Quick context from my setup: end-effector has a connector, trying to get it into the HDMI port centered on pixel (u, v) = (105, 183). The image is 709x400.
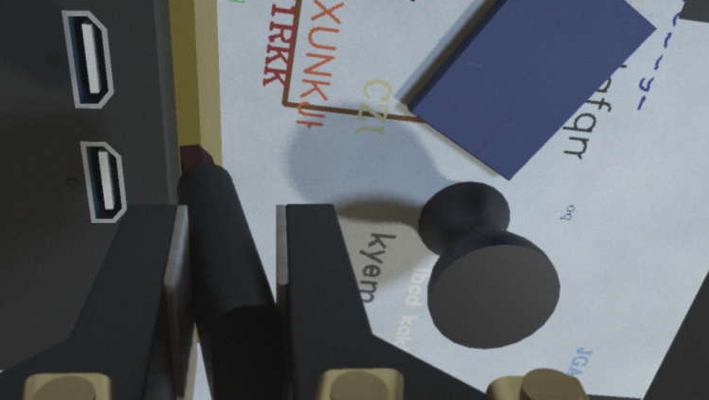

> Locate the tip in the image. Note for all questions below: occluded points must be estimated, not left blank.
(198, 187)

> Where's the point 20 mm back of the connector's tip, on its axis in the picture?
(218, 263)

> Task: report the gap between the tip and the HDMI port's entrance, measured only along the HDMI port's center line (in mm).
20

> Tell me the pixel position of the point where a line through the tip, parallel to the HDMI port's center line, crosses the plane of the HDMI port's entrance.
(206, 127)

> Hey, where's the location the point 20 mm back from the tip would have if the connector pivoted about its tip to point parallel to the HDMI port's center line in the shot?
(186, 269)

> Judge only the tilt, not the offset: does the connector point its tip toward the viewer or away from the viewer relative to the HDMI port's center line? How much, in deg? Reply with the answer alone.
5° away

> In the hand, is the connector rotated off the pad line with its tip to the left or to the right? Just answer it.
Left

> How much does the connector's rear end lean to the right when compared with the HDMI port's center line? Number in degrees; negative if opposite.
11

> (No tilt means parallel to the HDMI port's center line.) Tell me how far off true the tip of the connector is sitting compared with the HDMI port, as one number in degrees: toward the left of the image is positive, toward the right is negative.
11°

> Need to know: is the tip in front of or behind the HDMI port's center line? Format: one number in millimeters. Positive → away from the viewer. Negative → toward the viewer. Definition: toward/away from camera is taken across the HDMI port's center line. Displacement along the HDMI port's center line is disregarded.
-15

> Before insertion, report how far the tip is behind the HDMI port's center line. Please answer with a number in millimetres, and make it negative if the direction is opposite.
-15

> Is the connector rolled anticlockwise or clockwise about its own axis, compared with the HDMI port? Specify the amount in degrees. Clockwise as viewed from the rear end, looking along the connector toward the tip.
0°

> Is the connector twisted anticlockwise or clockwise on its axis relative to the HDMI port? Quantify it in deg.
0°

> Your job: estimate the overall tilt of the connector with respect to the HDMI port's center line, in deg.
12
